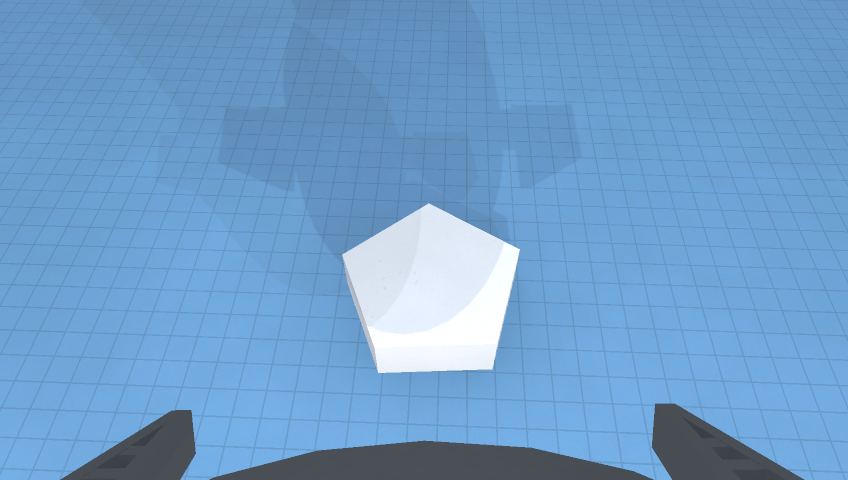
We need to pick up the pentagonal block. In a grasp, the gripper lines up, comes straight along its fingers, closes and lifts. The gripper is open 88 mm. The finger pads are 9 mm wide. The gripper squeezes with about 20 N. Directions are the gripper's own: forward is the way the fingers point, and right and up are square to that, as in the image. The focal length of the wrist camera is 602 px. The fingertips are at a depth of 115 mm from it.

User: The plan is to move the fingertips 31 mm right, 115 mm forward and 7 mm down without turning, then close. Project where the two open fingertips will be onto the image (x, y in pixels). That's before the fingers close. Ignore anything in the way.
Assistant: [389, 290] and [619, 287]

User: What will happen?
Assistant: A finger hits the pentagonal block on the way in.

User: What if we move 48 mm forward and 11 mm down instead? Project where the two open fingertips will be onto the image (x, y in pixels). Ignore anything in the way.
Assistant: [261, 375] and [584, 371]

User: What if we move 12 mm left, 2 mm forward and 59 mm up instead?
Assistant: [95, 115] and [600, 109]

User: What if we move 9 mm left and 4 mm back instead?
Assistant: [135, 444] and [609, 438]

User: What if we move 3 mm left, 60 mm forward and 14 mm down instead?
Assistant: [263, 370] and [563, 366]

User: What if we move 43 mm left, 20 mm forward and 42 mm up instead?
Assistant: [4, 200] and [424, 195]

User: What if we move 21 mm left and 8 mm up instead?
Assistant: [77, 392] and [545, 386]

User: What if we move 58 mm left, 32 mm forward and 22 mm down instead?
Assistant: [17, 449] and [369, 444]
